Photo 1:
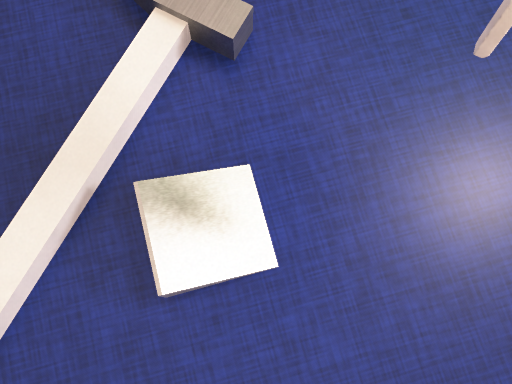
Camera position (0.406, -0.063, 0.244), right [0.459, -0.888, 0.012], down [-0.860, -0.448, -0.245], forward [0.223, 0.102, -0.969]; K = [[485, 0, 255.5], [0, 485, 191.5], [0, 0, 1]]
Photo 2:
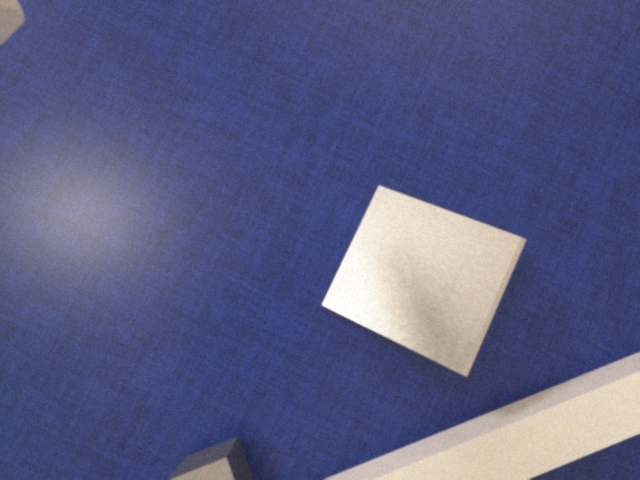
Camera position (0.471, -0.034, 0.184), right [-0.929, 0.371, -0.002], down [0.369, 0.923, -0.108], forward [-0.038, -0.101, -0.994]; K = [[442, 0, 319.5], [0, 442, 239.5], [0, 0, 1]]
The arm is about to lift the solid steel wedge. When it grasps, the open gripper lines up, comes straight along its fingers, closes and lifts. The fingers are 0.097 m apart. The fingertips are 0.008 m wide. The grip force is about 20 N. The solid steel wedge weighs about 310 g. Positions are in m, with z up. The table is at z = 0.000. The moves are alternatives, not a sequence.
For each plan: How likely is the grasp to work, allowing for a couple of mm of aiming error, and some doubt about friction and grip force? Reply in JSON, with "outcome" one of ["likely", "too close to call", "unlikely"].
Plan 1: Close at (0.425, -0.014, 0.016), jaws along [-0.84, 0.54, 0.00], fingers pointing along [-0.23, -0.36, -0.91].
{"outcome": "unlikely"}
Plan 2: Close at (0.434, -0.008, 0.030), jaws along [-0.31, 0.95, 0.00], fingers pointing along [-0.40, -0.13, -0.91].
{"outcome": "unlikely"}
